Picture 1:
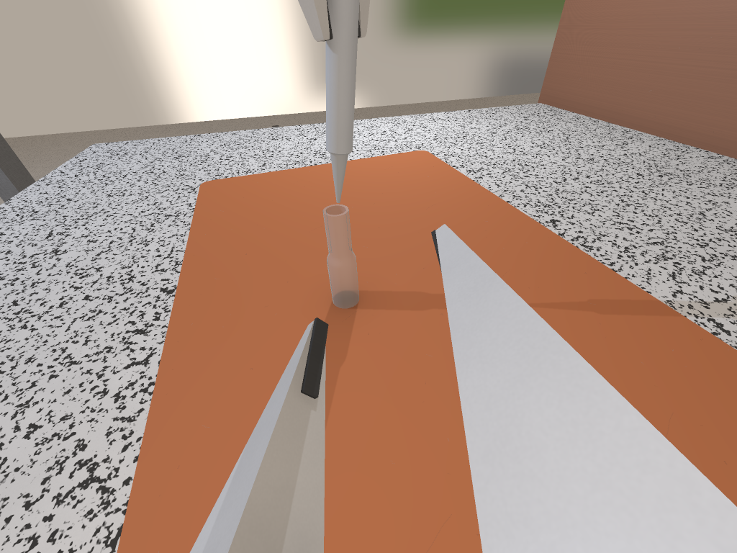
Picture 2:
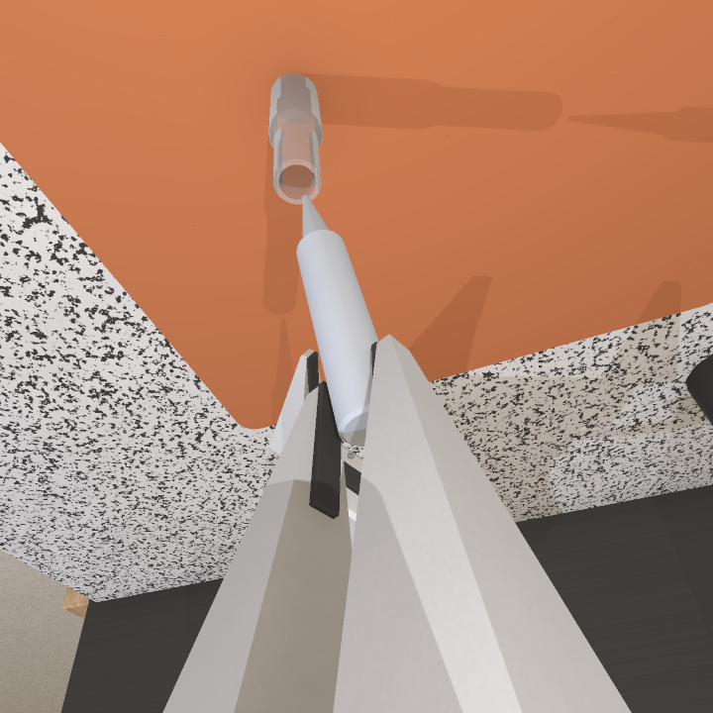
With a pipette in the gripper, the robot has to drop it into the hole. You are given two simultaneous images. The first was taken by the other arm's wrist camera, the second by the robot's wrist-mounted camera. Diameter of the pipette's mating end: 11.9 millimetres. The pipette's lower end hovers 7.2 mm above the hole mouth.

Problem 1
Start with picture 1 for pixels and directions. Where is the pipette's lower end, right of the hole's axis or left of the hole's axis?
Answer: Right
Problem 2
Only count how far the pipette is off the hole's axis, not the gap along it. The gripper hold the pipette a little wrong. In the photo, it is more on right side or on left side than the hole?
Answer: Right side
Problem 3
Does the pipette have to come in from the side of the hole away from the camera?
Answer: No
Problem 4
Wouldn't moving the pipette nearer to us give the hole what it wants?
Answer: No
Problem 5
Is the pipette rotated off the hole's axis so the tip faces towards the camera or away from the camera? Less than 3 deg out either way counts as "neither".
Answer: neither
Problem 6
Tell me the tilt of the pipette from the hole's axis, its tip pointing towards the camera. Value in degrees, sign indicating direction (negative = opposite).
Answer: -1
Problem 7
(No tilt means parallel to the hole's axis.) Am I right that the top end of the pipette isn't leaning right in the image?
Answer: No
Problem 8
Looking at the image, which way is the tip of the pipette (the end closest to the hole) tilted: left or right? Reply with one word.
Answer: left
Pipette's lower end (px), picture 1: [338, 202]
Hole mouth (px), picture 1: [335, 210]
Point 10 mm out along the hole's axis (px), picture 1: [334, 197]
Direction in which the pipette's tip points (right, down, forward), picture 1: [-0.09, 0.77, 0.63]
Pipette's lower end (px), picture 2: [305, 197]
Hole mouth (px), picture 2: [297, 182]
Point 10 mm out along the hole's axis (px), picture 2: [297, 195]
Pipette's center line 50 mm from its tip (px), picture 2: [328, 276]
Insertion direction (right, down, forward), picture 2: [-0.10, -0.72, 0.69]
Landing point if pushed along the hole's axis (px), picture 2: [304, 188]
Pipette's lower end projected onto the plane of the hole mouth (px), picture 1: [339, 211]
